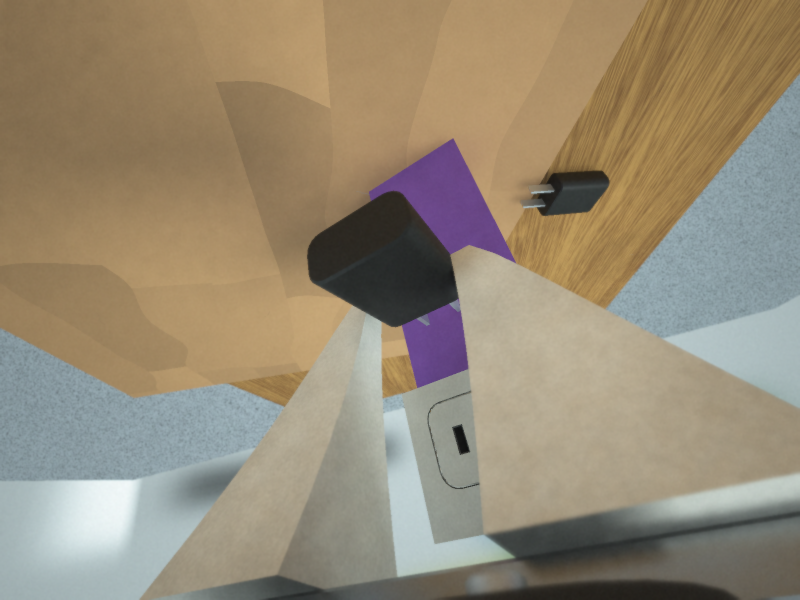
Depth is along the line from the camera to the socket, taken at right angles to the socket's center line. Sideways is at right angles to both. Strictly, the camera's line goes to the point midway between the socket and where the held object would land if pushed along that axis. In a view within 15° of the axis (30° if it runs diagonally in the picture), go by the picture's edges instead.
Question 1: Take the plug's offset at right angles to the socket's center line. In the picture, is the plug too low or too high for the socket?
It's too high in the picture.

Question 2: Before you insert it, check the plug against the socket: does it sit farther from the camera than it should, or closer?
Farther

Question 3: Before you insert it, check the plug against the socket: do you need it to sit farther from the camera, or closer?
Closer

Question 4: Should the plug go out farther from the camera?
No
